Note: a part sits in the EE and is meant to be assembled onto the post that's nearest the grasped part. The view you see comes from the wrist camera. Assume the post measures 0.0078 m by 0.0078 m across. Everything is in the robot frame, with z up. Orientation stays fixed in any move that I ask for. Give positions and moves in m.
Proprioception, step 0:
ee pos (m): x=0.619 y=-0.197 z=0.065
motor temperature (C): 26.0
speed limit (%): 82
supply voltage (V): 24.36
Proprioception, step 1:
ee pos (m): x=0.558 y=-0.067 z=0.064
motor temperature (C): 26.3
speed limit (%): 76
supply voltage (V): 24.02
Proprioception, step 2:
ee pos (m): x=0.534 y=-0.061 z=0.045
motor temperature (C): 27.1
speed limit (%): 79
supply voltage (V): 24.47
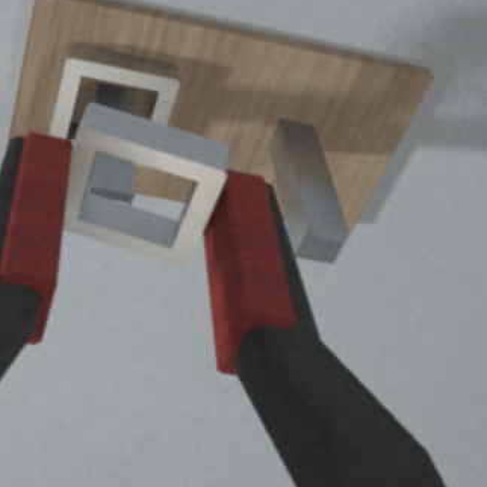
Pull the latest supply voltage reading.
24.47 V

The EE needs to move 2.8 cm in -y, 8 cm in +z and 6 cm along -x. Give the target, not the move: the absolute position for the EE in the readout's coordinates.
x=0.474 y=-0.089 z=0.125
